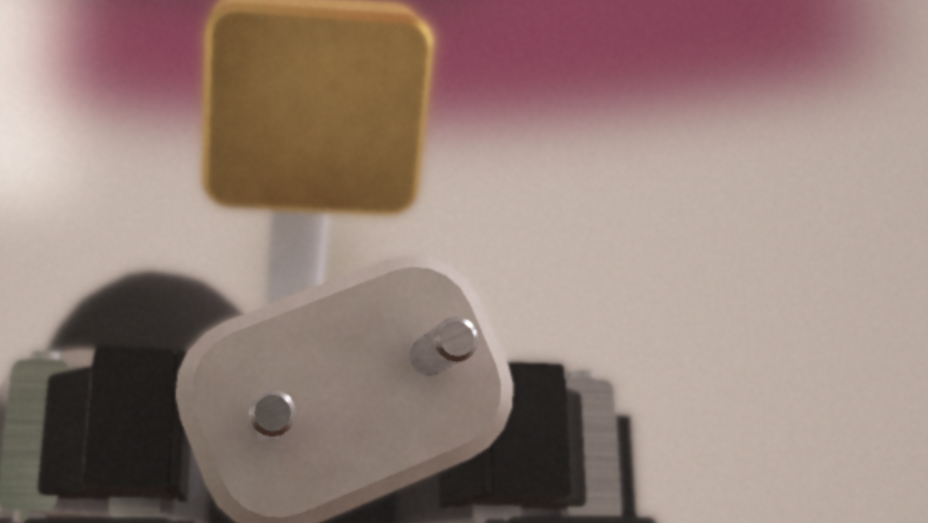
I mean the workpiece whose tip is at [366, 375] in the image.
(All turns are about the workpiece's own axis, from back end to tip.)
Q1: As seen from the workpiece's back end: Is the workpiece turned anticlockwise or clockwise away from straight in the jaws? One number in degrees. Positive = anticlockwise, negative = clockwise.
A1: -23.6
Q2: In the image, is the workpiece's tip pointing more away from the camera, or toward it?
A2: Toward
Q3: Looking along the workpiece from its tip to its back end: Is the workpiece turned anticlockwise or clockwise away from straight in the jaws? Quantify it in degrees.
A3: Anticlockwise, 23.6°
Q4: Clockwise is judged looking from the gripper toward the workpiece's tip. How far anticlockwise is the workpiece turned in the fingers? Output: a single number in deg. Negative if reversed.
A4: -23.6
